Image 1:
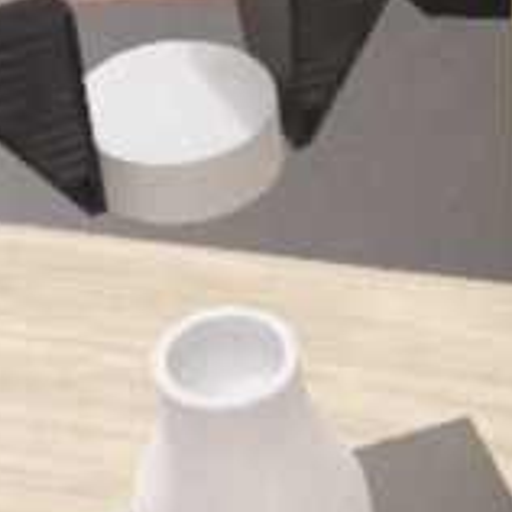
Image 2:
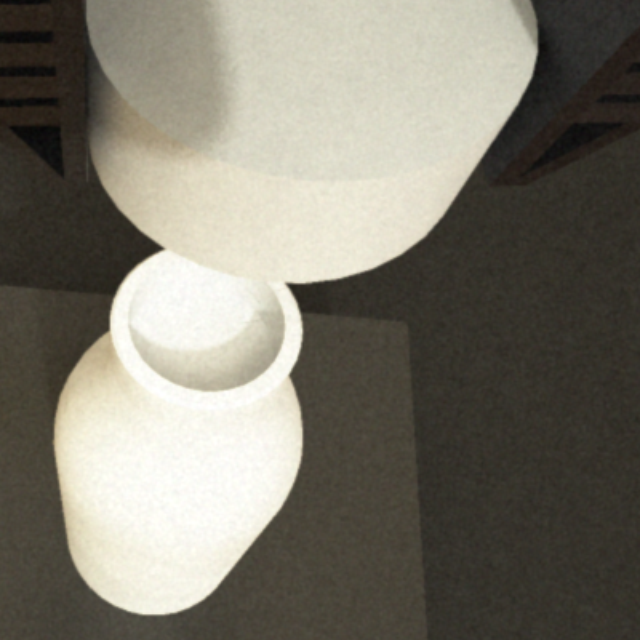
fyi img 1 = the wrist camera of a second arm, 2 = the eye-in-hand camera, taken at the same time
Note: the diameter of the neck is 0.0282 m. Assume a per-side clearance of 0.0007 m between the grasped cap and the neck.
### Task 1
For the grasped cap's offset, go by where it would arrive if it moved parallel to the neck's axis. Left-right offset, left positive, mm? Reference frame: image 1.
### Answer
1.3 mm

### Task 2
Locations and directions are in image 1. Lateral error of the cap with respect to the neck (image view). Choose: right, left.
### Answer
Left

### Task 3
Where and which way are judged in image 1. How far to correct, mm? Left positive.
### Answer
-1.3 mm

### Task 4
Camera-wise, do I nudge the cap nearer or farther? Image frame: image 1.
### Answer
nearer

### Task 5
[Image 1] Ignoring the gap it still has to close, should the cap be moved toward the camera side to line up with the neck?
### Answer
Yes
